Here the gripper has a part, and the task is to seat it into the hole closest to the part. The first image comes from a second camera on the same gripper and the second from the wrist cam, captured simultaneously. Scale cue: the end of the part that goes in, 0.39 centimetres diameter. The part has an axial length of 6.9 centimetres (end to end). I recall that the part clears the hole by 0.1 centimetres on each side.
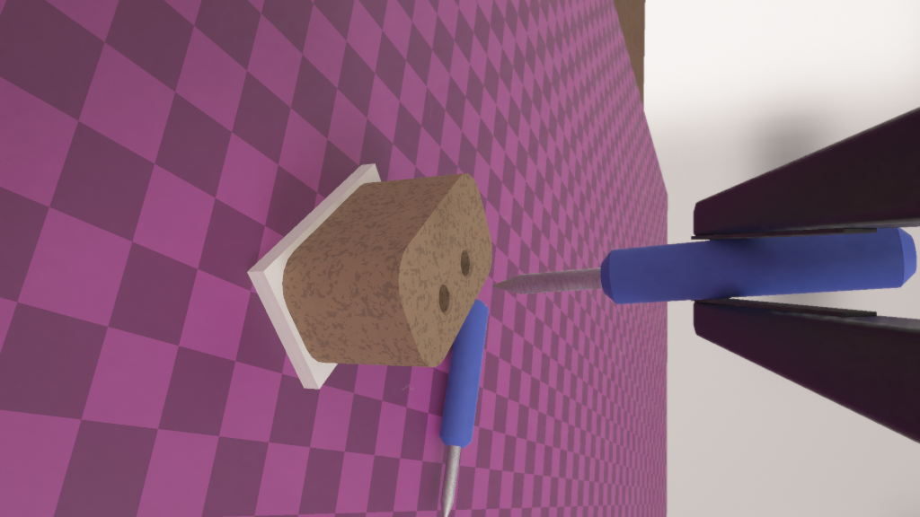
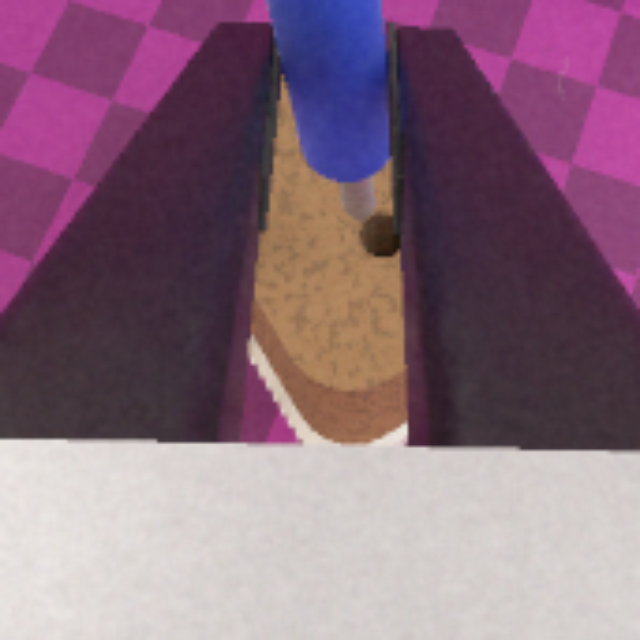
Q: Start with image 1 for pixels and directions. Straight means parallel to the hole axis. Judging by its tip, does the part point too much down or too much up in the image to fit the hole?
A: down
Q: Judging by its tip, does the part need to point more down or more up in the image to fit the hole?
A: up
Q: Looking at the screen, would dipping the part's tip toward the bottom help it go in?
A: No
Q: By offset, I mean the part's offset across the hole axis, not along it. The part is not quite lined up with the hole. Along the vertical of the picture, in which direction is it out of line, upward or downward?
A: Upward
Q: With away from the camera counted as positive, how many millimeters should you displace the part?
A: 3.0 mm
